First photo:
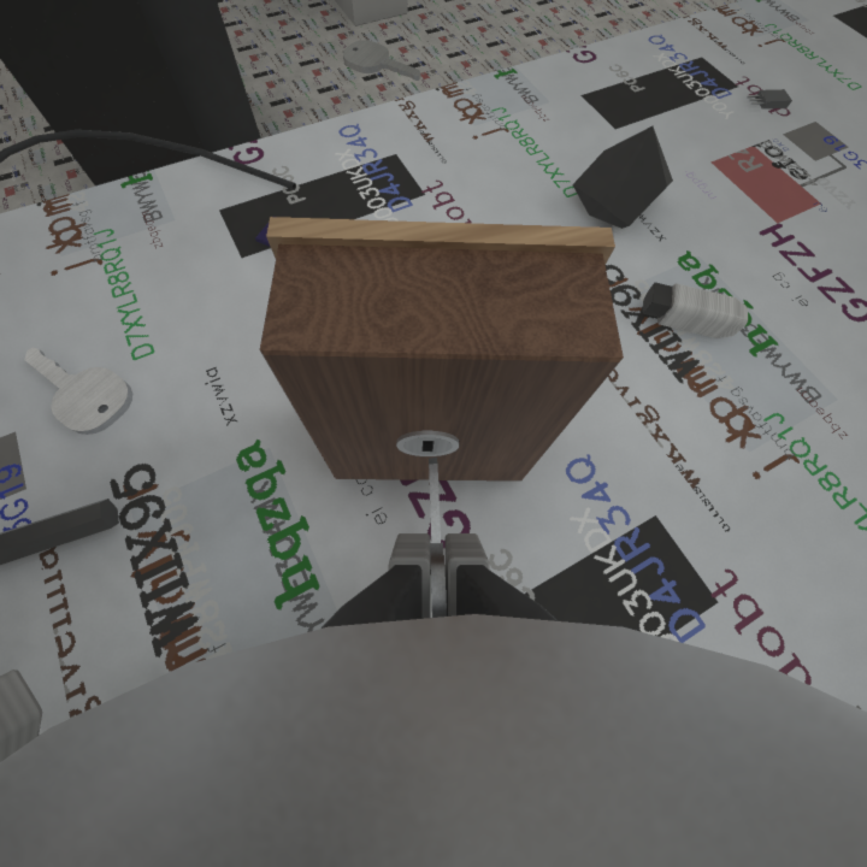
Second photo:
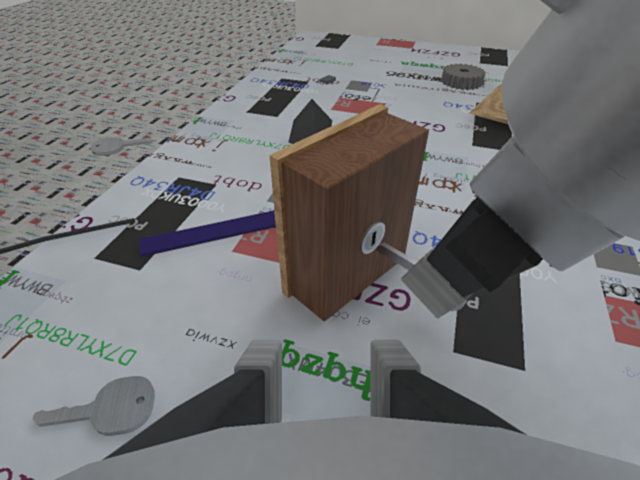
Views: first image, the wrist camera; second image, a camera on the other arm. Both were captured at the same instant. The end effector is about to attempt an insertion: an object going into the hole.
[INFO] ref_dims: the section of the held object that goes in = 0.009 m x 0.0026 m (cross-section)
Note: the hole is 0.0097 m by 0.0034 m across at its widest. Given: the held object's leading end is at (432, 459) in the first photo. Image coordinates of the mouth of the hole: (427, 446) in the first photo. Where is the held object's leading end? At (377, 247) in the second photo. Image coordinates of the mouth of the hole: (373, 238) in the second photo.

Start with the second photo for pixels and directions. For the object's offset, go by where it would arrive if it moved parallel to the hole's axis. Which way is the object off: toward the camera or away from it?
Away from the camera, 5.7 mm.
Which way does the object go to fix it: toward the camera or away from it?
Toward the camera, 5.7 mm.
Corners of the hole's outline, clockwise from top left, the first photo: (422, 440), (434, 440), (432, 451), (422, 451)
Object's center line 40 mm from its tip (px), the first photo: (437, 594)
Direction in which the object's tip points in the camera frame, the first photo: [-0.03, -0.92, 0.39]
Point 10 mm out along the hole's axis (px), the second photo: (388, 247)
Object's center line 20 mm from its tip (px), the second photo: (408, 265)
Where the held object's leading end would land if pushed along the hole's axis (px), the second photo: (374, 245)
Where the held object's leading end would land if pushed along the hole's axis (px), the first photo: (432, 453)
